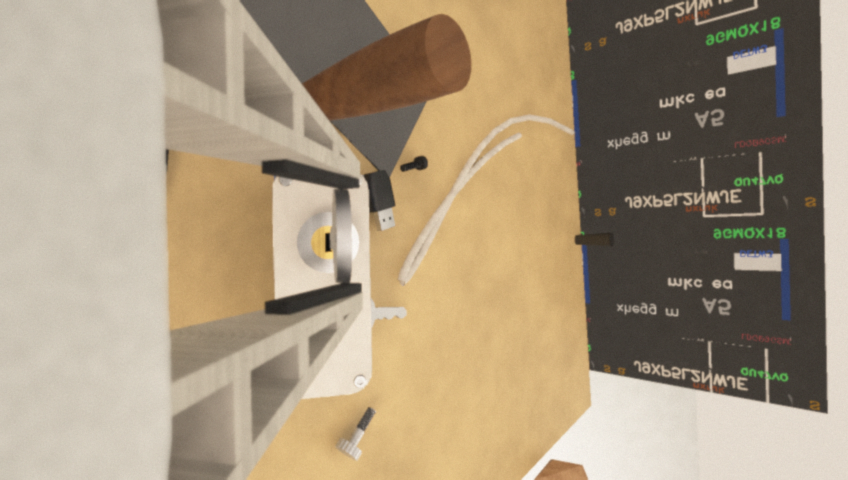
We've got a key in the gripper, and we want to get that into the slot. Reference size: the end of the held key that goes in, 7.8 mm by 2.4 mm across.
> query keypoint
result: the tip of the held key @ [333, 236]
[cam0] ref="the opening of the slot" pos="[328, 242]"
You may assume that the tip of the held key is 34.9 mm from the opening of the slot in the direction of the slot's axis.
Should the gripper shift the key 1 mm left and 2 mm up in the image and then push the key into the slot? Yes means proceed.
No. That move goes the wrong way. Shift the key 1 mm left and 2 mm down in the image. Then slide it straight in.
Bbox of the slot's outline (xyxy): [324, 232, 331, 252]
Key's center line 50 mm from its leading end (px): [344, 235]
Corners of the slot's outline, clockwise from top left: [324, 232], [331, 232], [331, 252], [325, 252]
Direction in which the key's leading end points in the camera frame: [-0.24, 0.00, 0.97]
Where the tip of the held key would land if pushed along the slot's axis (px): [330, 236]
